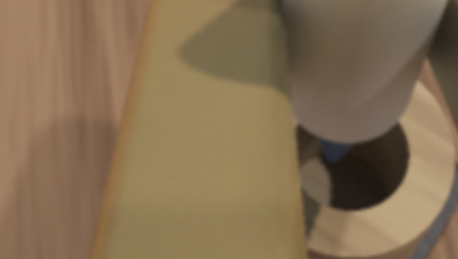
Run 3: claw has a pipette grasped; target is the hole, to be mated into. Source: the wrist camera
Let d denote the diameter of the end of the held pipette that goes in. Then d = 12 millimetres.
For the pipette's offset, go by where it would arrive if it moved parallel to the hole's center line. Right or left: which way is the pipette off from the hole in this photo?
It's off to the left.

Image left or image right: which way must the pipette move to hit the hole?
Image right

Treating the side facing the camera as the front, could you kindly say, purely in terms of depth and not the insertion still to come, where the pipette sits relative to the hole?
In front of it

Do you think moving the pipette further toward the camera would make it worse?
Yes
